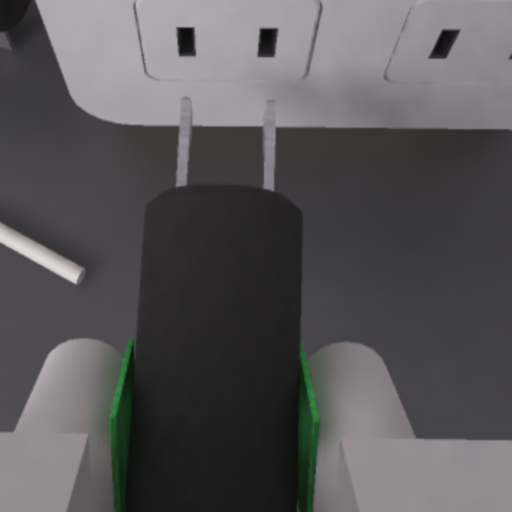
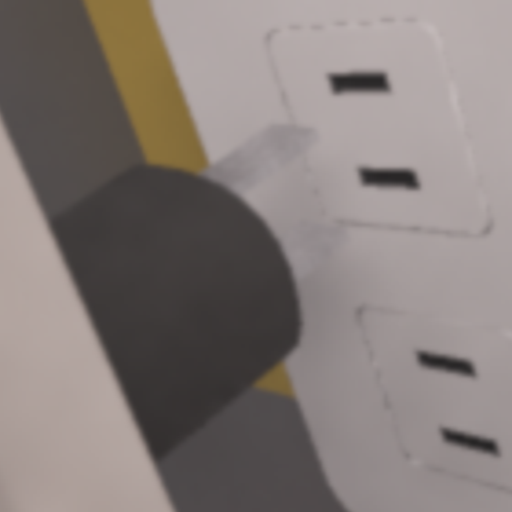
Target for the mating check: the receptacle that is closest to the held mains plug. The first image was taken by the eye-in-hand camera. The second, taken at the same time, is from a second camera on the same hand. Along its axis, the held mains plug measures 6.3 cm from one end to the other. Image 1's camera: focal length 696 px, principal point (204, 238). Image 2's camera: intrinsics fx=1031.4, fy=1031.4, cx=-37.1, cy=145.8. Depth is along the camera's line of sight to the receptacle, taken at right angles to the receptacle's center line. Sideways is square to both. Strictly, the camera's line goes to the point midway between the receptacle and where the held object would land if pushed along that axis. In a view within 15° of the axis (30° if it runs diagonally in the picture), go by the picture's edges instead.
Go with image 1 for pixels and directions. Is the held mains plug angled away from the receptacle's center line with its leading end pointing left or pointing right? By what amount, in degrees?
right, 2°
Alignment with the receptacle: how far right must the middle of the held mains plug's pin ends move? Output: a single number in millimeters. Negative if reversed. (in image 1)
-0.4
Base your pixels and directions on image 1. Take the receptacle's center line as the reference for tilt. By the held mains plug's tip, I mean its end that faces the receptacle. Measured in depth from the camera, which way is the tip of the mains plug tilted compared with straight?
Toward the camera
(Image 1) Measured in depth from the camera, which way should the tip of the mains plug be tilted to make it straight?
Away from the camera
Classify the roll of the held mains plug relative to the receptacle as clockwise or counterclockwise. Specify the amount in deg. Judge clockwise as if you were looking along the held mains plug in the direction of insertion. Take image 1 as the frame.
0°
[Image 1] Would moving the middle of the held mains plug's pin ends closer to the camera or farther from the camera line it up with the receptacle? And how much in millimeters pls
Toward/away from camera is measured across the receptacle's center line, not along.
closer, 1.8 mm
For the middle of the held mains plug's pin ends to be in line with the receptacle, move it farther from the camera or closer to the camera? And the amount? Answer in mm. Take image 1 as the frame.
closer, 1.8 mm
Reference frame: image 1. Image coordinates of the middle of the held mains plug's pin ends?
(228, 105)
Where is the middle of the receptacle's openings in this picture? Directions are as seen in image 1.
(226, 42)
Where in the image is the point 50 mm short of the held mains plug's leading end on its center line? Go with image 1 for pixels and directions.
(213, 441)
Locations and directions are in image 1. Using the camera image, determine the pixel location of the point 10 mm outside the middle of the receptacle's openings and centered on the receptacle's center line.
(226, 97)
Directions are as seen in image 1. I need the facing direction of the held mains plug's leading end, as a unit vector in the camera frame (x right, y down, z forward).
[0.05, -0.98, 0.20]
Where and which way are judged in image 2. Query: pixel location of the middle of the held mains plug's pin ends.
(313, 180)
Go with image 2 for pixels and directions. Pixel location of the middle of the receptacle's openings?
(373, 131)
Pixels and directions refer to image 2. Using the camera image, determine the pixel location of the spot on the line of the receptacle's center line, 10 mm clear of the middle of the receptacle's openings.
(327, 176)
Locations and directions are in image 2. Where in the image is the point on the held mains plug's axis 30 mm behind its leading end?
(116, 323)
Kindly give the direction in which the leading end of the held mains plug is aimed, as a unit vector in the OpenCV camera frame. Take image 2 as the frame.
[0.80, -0.47, 0.38]
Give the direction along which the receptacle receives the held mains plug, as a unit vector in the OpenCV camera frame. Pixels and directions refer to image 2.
[0.70, -0.50, 0.50]
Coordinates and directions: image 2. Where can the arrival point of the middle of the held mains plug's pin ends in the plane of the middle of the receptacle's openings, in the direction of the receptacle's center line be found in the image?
(360, 134)
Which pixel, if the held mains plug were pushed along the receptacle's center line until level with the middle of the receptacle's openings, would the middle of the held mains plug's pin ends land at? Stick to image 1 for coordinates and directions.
(229, 49)
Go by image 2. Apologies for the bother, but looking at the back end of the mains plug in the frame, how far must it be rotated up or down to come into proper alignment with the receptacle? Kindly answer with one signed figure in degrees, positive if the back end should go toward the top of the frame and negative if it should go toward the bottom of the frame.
-7°
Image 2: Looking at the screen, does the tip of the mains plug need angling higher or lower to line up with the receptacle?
Higher
